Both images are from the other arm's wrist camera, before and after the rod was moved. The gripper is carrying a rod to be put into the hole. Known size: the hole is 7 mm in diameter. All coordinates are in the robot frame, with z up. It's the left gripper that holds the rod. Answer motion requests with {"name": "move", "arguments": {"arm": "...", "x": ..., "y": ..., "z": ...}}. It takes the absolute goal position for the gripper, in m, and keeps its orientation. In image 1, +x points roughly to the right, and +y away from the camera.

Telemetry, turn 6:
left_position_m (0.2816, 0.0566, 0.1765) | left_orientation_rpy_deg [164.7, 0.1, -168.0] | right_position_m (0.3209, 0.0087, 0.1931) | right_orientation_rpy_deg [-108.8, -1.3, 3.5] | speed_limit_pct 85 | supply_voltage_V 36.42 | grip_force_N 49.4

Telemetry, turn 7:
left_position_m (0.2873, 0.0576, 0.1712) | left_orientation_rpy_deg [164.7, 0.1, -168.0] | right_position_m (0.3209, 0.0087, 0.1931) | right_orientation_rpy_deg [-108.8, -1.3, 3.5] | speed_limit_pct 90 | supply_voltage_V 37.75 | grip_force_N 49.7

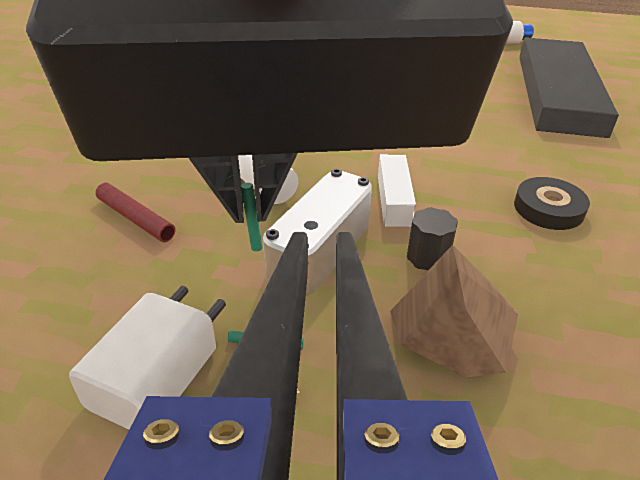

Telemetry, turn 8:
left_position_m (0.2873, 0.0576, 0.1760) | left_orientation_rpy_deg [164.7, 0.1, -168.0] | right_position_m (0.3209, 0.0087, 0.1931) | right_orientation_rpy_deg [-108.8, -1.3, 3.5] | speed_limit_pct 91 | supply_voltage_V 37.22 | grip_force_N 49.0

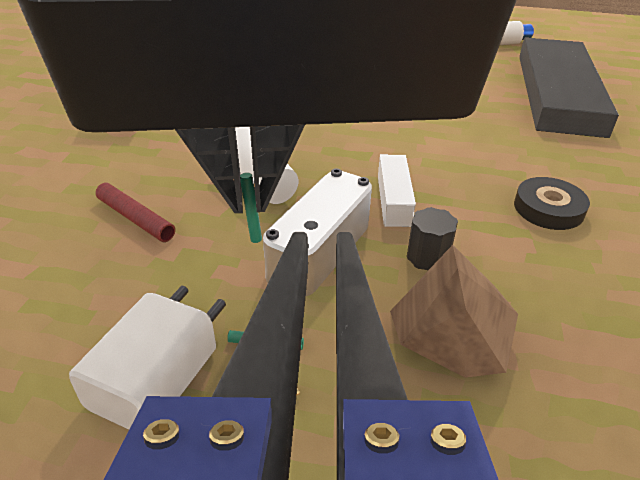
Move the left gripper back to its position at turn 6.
{"name": "move", "arguments": {"arm": "left", "x": 0.2816, "y": 0.0566, "z": 0.1765}}
